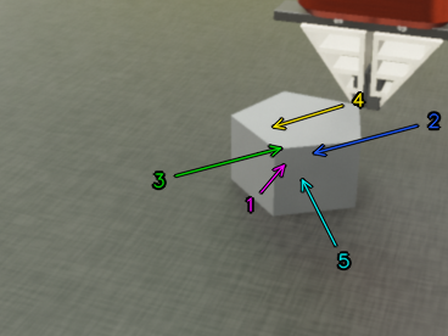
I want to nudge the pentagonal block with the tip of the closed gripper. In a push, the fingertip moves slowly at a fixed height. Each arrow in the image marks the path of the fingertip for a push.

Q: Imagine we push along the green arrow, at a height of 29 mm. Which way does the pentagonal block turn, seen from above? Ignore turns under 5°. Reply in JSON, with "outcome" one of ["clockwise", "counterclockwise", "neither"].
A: {"outcome": "counterclockwise"}
